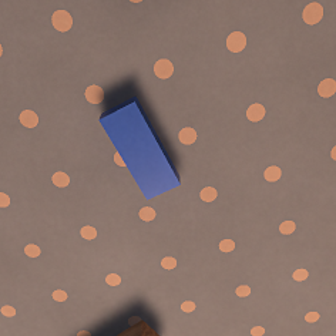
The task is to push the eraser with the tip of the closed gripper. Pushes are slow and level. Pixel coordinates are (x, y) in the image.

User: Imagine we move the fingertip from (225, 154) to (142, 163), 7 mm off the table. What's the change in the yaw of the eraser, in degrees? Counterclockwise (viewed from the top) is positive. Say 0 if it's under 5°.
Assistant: -37
